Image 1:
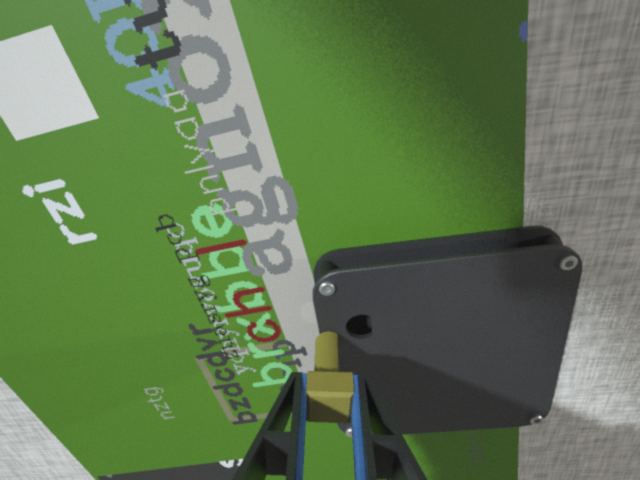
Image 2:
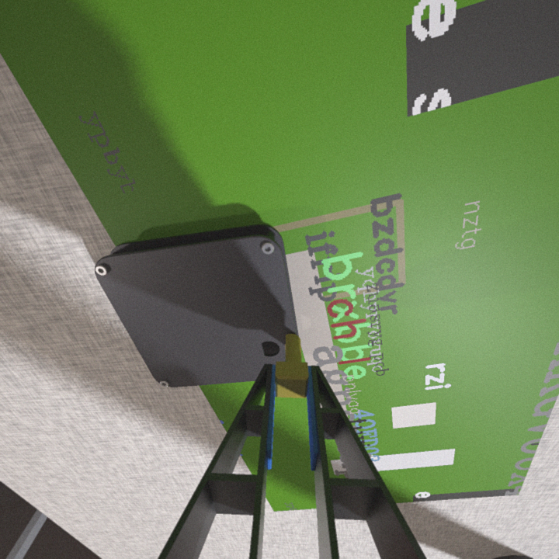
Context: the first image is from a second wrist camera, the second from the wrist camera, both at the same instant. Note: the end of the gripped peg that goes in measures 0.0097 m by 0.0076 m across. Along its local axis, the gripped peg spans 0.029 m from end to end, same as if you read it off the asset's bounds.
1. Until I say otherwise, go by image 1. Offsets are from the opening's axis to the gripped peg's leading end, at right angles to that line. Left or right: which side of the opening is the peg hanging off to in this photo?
left
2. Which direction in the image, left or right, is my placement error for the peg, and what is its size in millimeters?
Left, 11.6 mm
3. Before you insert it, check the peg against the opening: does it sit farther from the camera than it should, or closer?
Farther
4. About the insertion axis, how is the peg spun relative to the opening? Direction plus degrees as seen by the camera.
CW 10°
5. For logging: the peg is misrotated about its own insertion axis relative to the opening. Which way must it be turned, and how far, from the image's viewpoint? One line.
counterclockwise 10 degrees
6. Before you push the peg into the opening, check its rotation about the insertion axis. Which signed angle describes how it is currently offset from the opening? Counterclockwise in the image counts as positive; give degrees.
-10°
